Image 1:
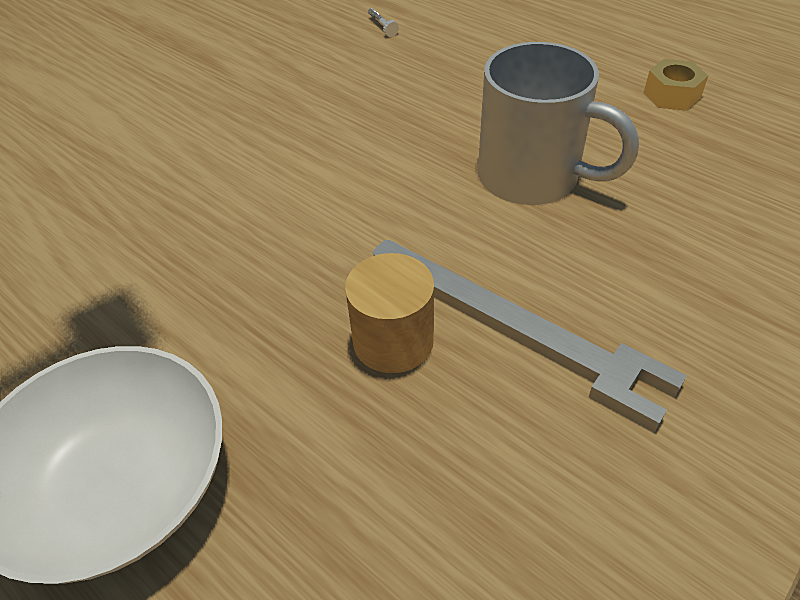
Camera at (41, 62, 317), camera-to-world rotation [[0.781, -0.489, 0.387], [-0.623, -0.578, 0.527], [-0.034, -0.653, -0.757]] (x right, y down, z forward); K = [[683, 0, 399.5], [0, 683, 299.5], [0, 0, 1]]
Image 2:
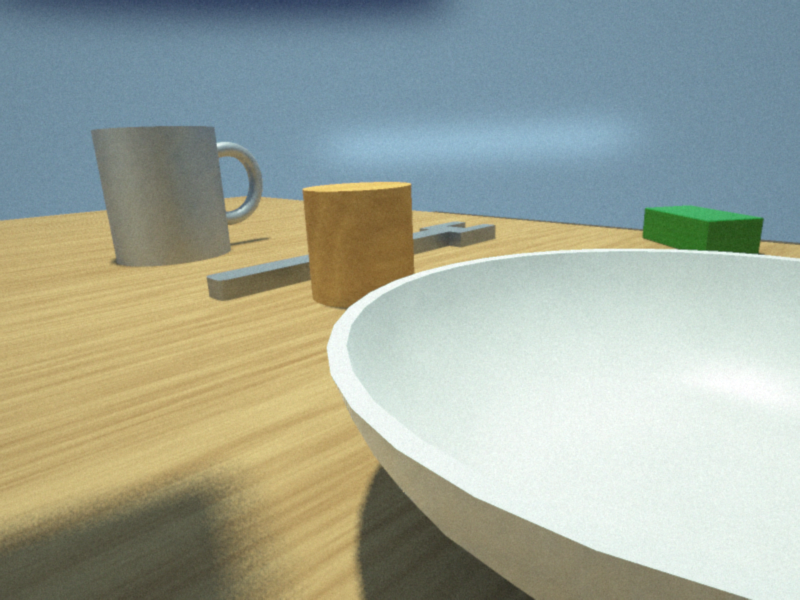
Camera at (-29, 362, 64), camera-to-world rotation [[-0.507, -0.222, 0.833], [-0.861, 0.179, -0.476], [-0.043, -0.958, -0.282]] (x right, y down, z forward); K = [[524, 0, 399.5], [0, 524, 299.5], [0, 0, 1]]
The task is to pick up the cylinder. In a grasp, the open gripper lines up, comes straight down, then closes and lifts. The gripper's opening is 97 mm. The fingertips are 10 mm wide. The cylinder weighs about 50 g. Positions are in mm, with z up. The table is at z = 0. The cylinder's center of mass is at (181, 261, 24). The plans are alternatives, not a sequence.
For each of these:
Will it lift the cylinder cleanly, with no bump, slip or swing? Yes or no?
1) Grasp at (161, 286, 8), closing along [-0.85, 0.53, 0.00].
No
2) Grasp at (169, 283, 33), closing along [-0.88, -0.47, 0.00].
No
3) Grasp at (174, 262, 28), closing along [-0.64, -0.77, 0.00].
Yes
